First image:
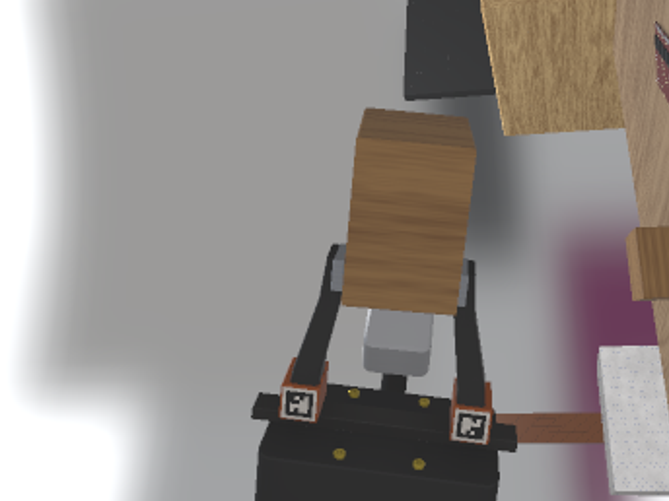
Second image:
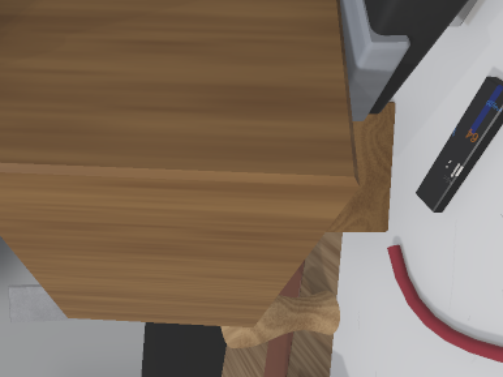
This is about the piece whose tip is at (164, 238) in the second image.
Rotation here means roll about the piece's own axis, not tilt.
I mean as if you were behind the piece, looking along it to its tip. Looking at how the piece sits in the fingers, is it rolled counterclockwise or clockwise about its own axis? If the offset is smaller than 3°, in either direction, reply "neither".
clockwise
